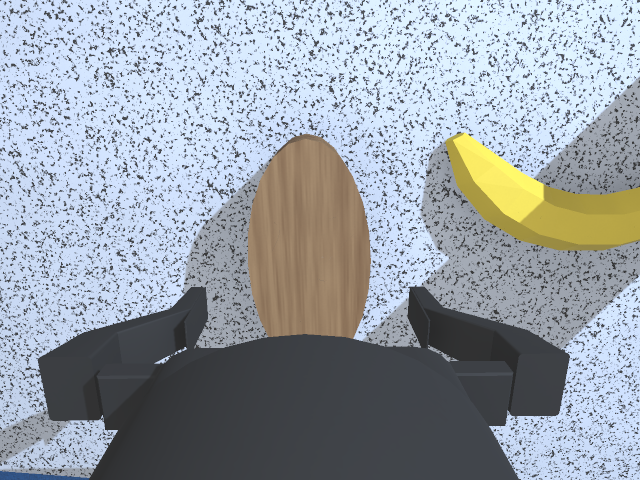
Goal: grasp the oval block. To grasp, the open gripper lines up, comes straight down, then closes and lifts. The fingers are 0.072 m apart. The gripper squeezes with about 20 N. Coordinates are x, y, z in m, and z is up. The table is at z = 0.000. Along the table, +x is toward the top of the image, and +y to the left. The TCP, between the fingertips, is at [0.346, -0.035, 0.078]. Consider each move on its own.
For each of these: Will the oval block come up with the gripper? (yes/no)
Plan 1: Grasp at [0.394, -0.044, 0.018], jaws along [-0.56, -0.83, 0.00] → no
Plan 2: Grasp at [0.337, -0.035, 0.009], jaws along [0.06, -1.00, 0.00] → yes
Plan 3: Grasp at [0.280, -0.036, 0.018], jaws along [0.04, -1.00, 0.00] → no
